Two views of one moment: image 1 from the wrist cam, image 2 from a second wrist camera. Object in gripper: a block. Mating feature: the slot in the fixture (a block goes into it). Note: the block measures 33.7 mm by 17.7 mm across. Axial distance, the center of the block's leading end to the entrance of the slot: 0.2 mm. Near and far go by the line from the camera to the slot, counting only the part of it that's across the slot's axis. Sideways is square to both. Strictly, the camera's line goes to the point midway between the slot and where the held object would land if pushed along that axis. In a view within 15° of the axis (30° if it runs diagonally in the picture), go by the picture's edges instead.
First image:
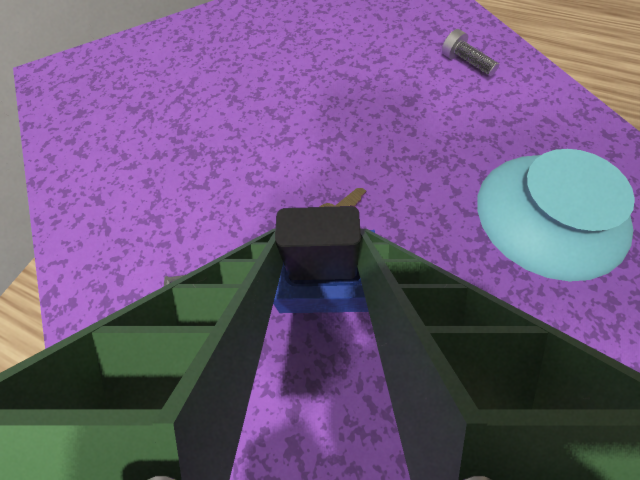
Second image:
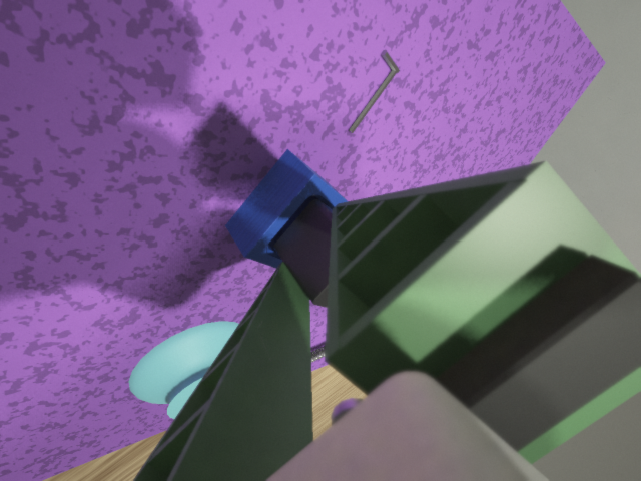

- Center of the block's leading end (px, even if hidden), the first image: x=322, y=263
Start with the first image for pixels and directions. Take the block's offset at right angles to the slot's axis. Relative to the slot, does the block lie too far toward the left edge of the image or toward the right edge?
It lies too far toward the left edge.
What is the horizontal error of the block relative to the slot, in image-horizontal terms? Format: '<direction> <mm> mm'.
left 1 mm
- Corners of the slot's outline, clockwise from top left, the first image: x=289, y=245, x=359, y=244, x=361, y=281, x=287, y=282
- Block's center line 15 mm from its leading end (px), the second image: x=318, y=246
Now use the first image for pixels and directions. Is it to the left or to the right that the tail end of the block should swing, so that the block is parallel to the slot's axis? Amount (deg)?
0 degrees
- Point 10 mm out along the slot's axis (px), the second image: x=311, y=241
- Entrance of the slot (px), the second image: x=301, y=229
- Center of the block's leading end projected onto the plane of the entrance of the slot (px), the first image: x=322, y=263
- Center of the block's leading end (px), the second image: x=302, y=228
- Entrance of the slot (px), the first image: x=324, y=263
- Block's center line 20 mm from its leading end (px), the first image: x=320, y=245
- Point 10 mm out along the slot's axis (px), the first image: x=323, y=254
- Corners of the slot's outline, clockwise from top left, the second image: x=313, y=195, x=334, y=210, x=290, y=259, x=266, y=249
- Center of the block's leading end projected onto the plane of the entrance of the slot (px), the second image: x=302, y=228
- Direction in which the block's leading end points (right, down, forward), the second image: [-0.53, -0.61, 0.58]
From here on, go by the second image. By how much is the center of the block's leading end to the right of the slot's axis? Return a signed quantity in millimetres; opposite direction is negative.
1
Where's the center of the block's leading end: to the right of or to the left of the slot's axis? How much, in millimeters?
1 mm right
